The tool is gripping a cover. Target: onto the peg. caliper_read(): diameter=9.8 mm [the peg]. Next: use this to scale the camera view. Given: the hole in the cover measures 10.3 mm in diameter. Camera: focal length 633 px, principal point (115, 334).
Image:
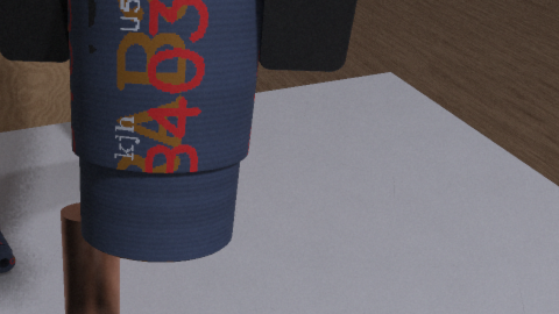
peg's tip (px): (90, 211)
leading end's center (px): (156, 232)
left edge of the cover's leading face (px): (81, 231)
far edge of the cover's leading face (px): (153, 206)
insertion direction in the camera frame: [0.00, 0.86, 0.51]
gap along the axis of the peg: 1 mm
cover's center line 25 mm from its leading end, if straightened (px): (162, 42)
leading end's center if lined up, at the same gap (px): (90, 203)
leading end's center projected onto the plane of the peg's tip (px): (155, 241)

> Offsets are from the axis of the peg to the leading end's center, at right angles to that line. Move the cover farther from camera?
Yes

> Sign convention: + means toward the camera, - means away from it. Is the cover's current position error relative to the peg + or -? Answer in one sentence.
The error is +.

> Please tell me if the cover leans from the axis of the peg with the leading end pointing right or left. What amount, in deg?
left, 0.3°

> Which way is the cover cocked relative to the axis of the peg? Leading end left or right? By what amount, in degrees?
left, 0.3°
